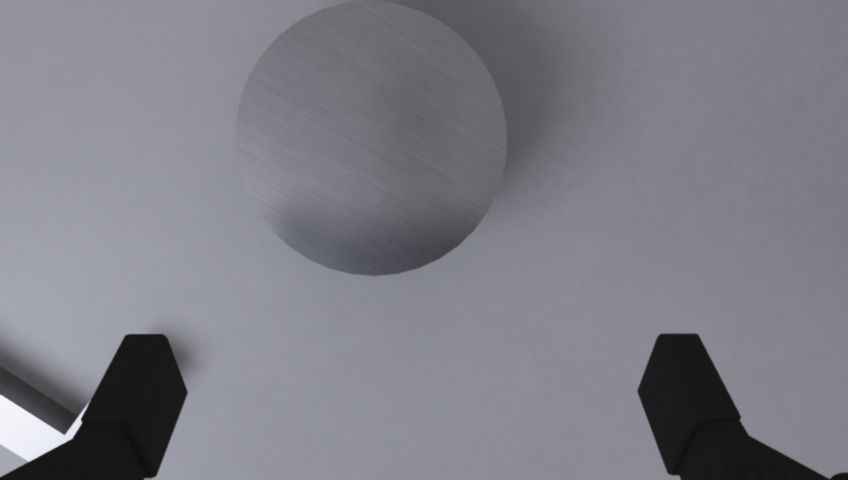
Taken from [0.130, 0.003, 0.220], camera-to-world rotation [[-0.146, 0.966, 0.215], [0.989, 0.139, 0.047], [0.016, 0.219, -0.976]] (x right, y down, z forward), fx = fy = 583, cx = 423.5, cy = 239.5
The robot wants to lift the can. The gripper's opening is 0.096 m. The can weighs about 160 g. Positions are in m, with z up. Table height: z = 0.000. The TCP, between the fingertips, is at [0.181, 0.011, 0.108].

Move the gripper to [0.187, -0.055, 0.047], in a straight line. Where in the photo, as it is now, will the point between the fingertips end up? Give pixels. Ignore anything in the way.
[199, 269]

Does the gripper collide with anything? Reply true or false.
false

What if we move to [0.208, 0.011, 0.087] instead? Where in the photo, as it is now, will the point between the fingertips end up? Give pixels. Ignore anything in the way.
[398, 425]

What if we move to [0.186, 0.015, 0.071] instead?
[425, 323]

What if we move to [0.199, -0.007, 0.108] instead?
[317, 434]

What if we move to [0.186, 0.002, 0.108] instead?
[368, 382]
